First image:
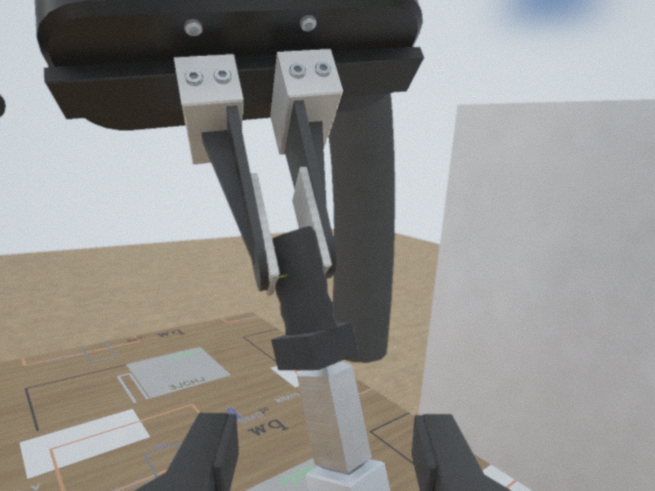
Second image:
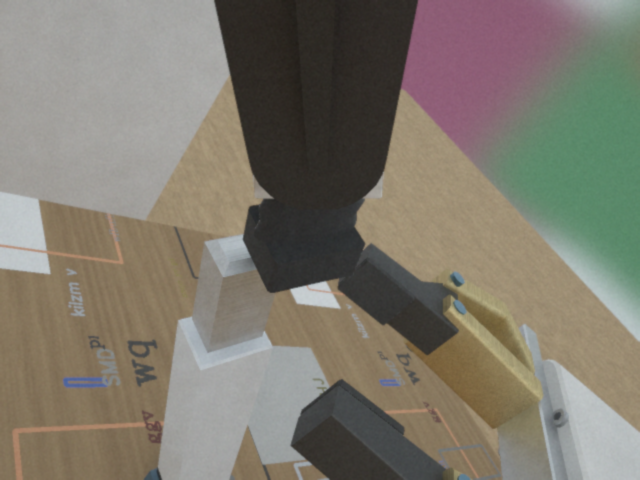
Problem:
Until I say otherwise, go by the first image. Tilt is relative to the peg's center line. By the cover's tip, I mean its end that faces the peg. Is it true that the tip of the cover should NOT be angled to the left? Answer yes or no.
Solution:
no
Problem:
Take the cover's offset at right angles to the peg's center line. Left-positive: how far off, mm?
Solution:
1.4 mm
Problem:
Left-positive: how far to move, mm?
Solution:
-1.4 mm
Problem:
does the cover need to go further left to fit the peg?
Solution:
no
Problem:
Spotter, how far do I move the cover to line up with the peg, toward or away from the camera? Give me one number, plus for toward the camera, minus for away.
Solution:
-11.2 mm
